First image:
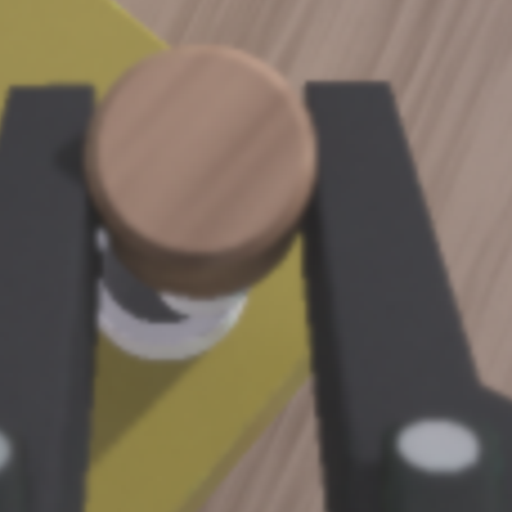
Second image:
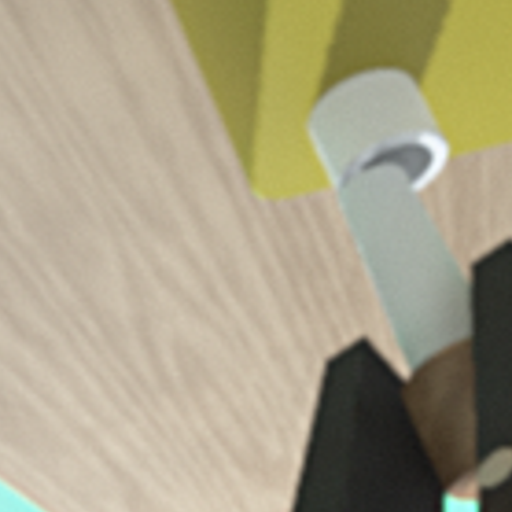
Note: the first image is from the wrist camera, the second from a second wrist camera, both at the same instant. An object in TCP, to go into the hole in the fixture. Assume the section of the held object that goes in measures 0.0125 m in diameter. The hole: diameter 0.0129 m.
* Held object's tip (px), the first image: (202, 264)
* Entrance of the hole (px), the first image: (163, 259)
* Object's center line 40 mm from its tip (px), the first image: (200, 171)
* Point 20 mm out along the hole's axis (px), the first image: (158, 222)
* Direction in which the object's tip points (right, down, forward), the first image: [0.00, 0.29, 0.96]
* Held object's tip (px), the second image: (371, 186)
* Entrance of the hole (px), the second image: (393, 171)
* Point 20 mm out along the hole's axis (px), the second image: (450, 285)
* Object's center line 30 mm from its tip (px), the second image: (458, 363)
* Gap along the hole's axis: 0.3 mm
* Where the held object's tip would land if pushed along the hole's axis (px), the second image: (370, 185)
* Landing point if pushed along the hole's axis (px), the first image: (202, 264)
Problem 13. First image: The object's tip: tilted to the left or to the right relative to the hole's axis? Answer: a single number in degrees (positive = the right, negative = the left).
+0.1
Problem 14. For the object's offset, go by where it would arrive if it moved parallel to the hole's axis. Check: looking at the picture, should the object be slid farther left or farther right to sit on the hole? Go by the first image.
Farther left
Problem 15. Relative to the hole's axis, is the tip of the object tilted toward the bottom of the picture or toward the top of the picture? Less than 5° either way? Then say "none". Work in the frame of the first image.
none
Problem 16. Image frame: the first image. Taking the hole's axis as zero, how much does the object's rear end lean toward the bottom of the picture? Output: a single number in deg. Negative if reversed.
-1.2
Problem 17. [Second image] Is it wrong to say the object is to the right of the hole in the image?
Yes
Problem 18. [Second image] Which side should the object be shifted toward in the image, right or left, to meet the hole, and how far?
Right, 3.9 mm
